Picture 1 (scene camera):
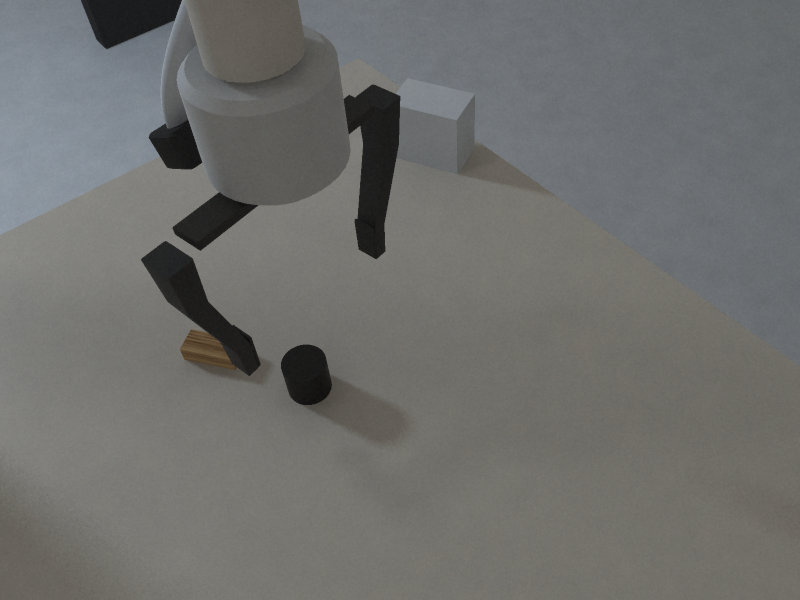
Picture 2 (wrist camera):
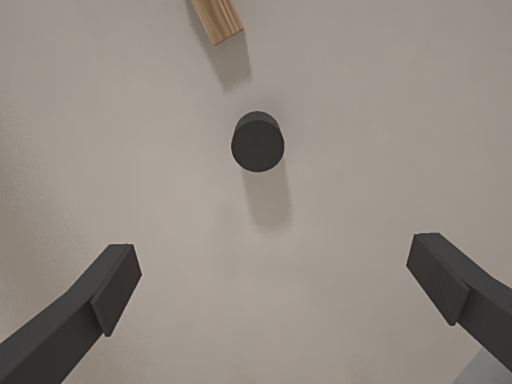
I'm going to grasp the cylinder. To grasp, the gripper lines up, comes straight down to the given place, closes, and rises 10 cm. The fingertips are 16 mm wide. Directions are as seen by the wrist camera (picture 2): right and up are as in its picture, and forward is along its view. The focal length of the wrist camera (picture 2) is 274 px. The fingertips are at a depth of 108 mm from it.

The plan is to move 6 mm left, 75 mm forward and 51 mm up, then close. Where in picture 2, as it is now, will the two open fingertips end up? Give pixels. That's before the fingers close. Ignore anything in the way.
(177, 156) and (337, 150)

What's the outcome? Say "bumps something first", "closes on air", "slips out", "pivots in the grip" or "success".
success

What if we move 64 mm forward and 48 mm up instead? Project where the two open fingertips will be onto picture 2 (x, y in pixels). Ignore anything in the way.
(181, 158) and (352, 151)

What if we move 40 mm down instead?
(138, 359) and (409, 351)
